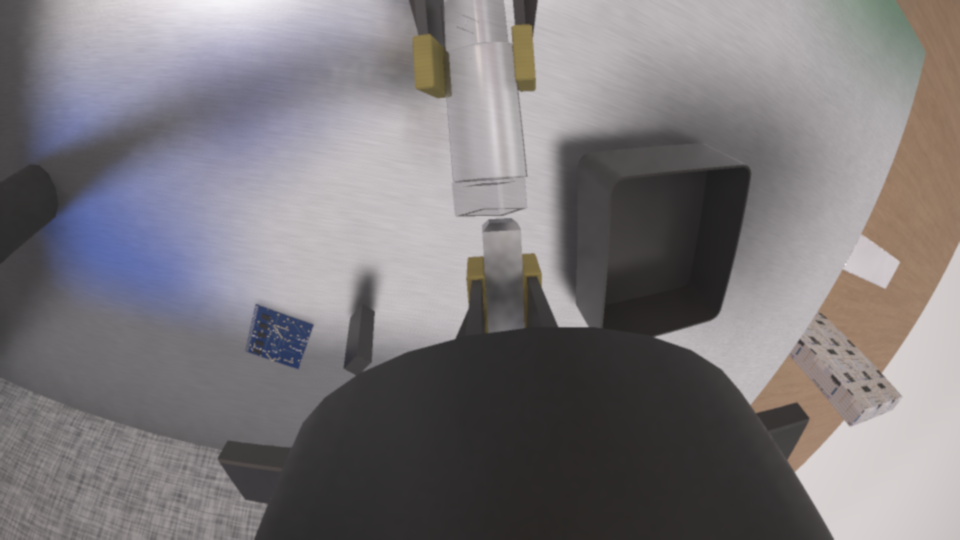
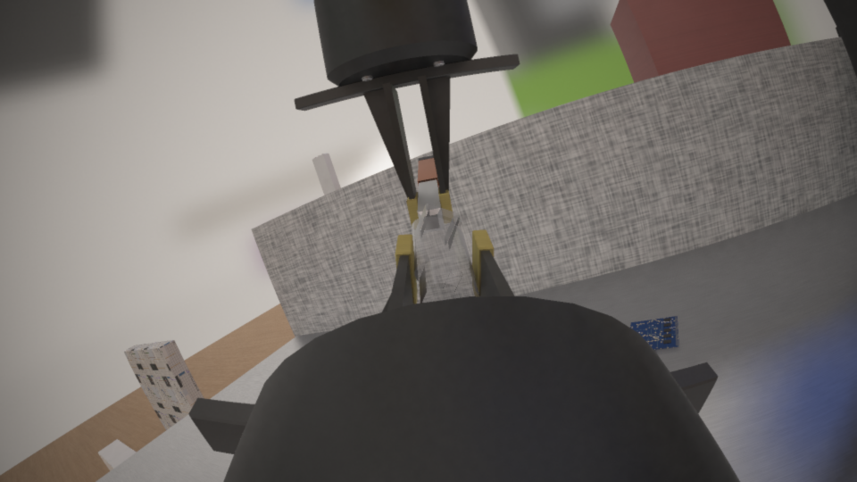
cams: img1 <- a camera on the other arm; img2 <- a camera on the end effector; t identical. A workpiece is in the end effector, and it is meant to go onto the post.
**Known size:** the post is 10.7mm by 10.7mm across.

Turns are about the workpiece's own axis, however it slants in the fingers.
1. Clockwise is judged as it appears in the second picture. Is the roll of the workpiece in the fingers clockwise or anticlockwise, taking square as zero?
clockwise
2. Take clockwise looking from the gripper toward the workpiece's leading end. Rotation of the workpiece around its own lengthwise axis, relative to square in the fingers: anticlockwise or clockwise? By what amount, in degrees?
clockwise, 23°
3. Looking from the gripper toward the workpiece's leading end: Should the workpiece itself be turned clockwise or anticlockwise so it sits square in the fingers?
anticlockwise
